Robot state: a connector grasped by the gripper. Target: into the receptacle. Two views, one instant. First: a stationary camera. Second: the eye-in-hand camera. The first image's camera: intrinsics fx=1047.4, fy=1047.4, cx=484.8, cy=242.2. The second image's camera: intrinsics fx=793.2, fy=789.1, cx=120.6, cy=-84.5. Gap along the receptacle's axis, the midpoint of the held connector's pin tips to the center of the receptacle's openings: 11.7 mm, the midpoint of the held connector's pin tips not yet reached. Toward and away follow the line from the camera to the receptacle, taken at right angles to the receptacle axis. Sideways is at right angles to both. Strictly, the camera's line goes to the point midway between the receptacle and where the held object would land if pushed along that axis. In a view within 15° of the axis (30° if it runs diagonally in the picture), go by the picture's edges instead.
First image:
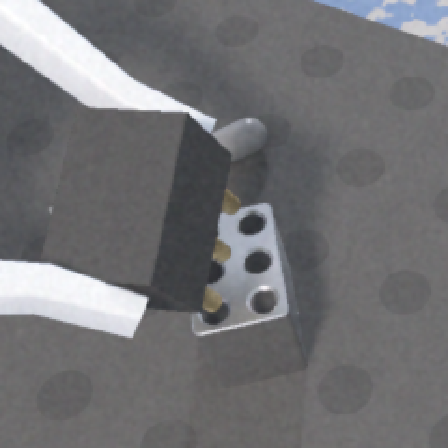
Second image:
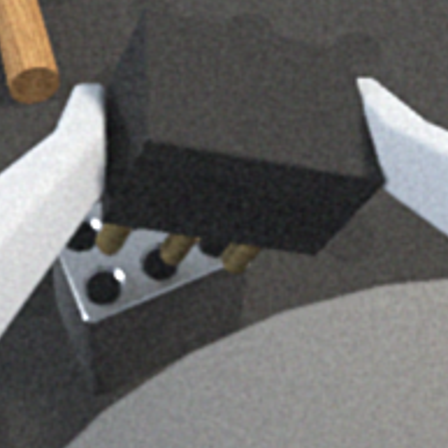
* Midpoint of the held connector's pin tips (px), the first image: (199, 251)
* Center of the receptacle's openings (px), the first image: (233, 265)
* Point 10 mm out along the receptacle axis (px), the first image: (224, 243)
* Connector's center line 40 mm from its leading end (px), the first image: (117, 196)
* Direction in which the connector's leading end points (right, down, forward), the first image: [0.16, 0.29, 0.94]
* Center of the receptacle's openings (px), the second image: (147, 236)
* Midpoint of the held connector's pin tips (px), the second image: (170, 221)
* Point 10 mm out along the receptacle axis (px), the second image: (147, 206)
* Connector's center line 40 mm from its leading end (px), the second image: (254, 97)
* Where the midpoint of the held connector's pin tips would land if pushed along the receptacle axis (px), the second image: (169, 257)
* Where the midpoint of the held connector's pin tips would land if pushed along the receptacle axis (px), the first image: (210, 277)
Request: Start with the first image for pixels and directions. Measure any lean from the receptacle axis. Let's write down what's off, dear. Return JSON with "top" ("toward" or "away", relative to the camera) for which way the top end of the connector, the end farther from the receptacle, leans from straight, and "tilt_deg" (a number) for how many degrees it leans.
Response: {"top": "toward", "tilt_deg": 11.4}
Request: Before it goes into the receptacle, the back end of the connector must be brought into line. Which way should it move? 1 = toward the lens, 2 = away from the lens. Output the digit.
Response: 2
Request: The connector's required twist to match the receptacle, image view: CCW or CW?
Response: CCW
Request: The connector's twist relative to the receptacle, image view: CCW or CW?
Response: CW
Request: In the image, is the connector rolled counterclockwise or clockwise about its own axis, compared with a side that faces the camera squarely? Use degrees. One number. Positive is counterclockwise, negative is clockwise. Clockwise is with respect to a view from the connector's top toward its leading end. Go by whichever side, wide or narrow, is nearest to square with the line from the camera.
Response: 27.4
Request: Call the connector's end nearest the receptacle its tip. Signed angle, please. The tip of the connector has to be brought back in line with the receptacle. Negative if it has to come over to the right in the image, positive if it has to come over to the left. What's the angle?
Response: 14.9°
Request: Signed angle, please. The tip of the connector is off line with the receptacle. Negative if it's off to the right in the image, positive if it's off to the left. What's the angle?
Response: -14.9°
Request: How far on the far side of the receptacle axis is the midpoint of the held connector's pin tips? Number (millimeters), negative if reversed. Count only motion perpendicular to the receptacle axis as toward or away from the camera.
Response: -0.7
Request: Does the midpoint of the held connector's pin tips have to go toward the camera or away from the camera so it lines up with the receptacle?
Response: Away
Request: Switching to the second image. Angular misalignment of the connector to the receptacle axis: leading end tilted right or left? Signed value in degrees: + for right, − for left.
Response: -18.0
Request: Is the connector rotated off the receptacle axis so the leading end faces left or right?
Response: Left
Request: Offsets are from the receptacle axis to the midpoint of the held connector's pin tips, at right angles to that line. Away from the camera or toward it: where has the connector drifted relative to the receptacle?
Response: Toward it
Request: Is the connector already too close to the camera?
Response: Yes
